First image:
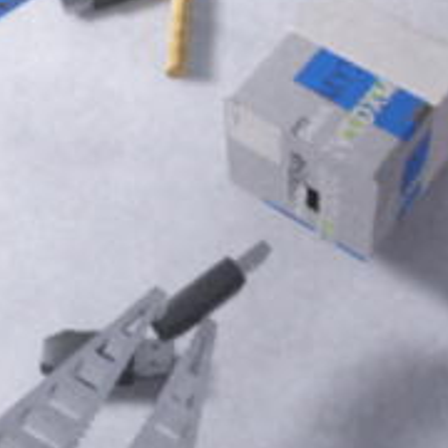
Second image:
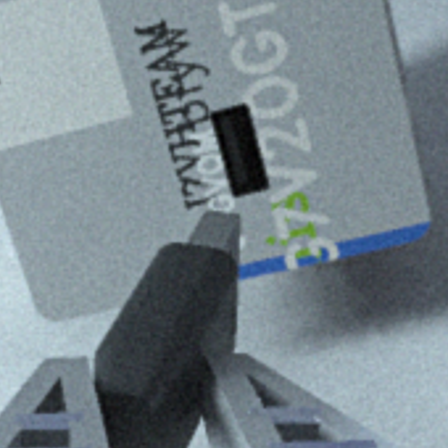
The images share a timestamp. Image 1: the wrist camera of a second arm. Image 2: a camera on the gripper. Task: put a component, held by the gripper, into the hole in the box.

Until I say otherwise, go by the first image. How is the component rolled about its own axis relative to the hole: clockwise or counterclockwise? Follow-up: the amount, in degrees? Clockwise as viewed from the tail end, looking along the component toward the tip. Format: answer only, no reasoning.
17 degrees clockwise

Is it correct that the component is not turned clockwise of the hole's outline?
No

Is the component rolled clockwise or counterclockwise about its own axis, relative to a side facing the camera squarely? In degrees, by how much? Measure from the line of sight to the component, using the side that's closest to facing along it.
Can't tell exactly from this view: somewhere between 8 degrees clockwise and 22 degrees counterclockwise. A closer look or another angle would help.

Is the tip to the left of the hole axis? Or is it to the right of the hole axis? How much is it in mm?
1.8 mm left

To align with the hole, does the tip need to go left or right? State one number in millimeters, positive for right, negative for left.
1.8

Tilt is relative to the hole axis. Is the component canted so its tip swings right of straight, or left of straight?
Right

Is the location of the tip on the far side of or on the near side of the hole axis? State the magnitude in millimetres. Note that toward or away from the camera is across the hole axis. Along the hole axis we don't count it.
5.7 mm to the far side

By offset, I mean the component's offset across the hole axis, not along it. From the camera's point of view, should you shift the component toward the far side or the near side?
The near side

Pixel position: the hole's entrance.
(312, 199)

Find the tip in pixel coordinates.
(264, 250)

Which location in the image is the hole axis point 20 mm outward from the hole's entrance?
(276, 245)

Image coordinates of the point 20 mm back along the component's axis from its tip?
(213, 289)

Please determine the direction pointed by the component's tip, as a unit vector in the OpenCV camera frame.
[0.75, -0.47, 0.46]

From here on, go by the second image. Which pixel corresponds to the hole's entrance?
(240, 151)

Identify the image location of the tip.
(221, 254)

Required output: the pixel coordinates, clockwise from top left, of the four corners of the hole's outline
(208, 112), (248, 102), (271, 189), (232, 198)

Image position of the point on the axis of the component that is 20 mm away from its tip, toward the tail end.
(177, 334)

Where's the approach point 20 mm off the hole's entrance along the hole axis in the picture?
(240, 209)

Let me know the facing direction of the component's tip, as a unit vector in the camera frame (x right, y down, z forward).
[0.37, -0.48, 0.79]

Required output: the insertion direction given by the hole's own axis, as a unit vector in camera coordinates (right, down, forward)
[0.15, -0.45, 0.88]

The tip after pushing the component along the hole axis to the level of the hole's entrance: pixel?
(223, 189)

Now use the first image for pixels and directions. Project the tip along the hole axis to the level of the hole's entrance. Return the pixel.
(303, 202)
